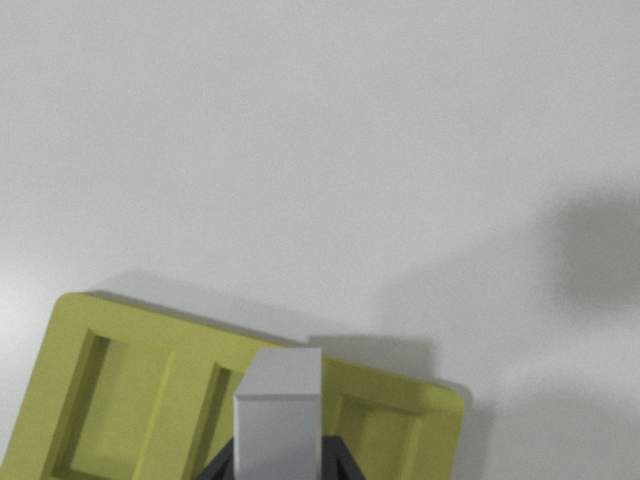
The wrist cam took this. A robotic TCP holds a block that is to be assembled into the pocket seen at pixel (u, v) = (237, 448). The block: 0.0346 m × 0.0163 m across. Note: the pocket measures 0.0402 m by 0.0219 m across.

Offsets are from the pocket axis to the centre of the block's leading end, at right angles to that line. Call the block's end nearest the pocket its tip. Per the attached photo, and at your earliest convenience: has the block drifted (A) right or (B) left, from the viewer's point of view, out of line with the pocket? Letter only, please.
A
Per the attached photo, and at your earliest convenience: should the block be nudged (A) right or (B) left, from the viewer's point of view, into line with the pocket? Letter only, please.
B
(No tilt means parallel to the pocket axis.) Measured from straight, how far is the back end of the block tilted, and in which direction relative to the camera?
7°, away from the camera
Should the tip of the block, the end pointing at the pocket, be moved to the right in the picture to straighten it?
No
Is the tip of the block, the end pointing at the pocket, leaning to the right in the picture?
Yes
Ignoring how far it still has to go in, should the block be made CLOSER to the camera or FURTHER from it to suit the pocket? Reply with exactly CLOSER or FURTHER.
FURTHER
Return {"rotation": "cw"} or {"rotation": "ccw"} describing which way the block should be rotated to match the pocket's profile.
{"rotation": "cw"}
